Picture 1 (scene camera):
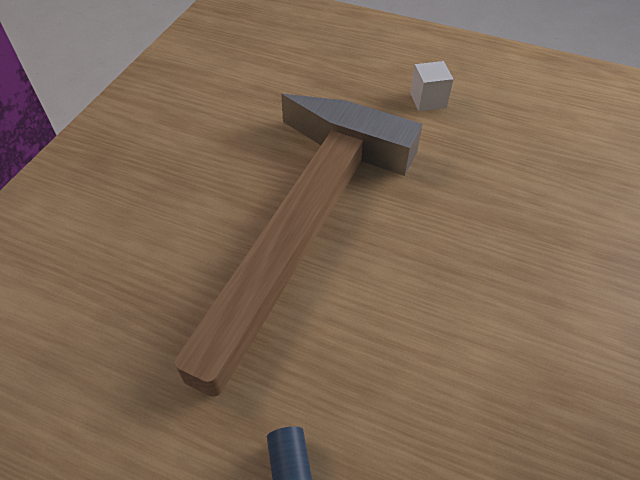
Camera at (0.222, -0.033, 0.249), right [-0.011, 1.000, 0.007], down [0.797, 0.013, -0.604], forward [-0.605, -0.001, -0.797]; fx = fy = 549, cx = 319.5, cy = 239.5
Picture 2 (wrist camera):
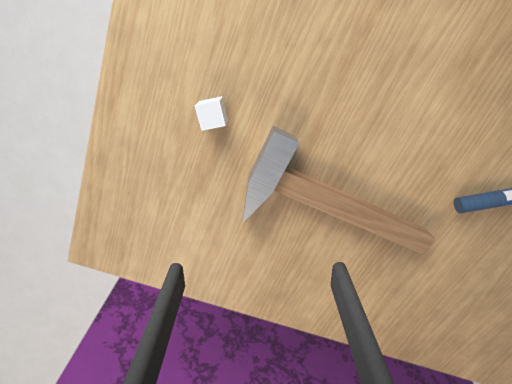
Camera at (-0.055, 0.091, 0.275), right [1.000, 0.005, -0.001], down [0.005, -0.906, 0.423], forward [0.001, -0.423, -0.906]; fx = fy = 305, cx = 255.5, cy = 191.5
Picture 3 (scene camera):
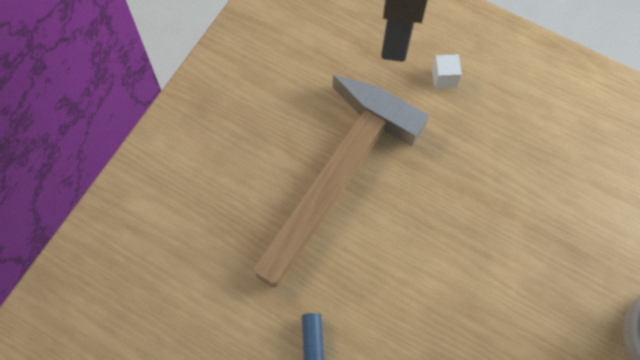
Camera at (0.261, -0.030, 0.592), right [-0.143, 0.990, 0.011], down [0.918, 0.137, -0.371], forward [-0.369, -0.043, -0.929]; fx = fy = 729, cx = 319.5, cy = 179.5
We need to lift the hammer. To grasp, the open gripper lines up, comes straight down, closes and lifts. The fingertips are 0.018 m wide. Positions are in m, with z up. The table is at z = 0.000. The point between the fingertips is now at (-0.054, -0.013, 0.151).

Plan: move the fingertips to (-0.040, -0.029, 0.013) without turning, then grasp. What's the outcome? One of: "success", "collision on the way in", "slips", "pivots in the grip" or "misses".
collision on the way in
